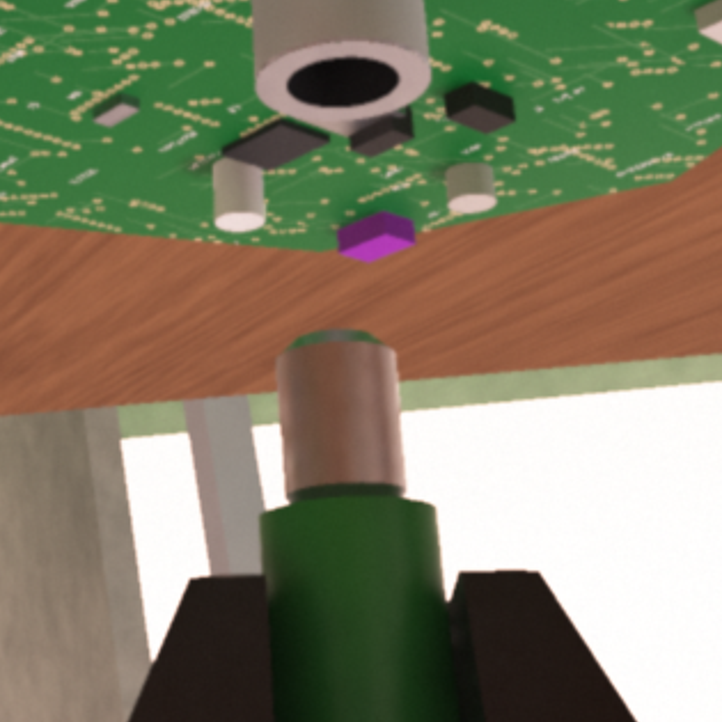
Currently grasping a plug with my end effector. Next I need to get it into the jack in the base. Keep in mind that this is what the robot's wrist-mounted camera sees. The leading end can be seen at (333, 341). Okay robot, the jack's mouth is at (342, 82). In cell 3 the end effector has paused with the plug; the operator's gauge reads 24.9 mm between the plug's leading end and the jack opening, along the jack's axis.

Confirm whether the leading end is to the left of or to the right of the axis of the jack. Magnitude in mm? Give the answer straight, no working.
Left, 2 mm

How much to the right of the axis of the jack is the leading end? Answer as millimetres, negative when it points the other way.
-2

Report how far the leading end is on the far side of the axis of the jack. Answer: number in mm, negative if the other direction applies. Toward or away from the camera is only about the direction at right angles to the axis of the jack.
-2

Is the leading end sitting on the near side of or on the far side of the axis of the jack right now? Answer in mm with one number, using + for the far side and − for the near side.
-2
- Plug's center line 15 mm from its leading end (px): (348, 527)
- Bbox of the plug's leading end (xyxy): [292, 328, 375, 353]
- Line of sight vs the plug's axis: 73°
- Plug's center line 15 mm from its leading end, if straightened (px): (346, 526)
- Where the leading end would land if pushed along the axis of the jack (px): (315, 73)
